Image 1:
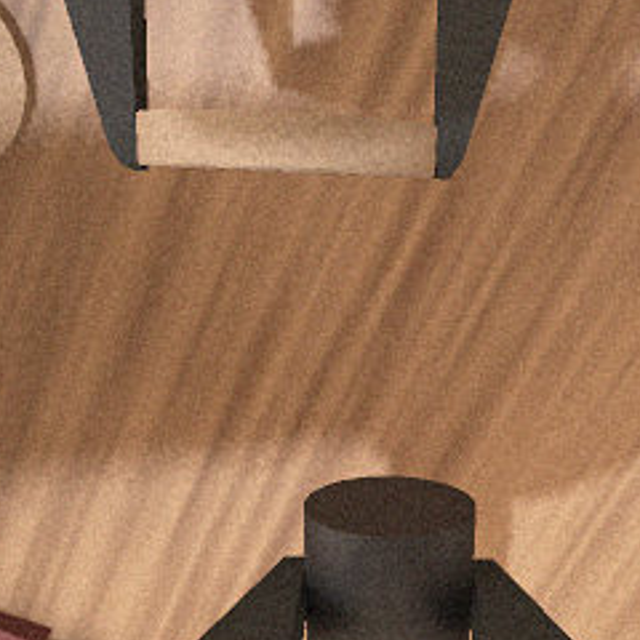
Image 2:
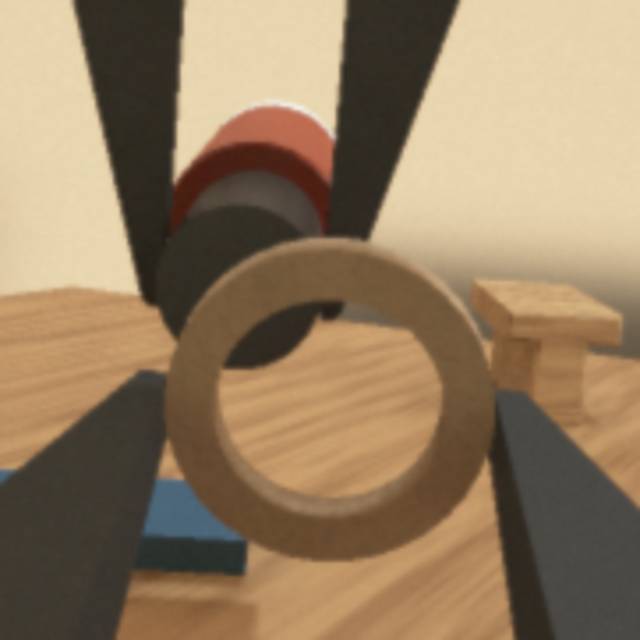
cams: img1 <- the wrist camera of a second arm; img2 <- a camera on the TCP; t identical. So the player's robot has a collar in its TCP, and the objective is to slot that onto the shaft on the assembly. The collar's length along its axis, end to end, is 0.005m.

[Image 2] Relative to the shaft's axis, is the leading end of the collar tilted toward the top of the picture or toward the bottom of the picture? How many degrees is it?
Up, 3.9 degrees
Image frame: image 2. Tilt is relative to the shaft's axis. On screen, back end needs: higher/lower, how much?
Higher, 3.9°
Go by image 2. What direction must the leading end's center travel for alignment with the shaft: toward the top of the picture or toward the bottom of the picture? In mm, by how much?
Up, 3 mm
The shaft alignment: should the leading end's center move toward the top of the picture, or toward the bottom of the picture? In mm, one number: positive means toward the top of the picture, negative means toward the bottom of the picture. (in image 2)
3
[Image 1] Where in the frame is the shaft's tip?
[389, 504]
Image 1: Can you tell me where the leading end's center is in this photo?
[288, 171]
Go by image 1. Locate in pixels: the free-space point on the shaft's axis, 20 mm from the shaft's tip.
[392, 326]
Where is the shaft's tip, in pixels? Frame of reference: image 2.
[238, 288]
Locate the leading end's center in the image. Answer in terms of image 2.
[330, 394]
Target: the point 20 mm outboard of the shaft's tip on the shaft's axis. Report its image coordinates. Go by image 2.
[227, 327]
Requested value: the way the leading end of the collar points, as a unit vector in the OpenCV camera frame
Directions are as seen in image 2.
[0.06, -0.33, 0.94]
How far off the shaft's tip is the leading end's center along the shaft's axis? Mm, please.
35 mm
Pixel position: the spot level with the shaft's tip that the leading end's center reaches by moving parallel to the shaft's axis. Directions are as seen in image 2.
[328, 313]
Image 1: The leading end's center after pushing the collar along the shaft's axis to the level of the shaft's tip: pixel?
[297, 496]
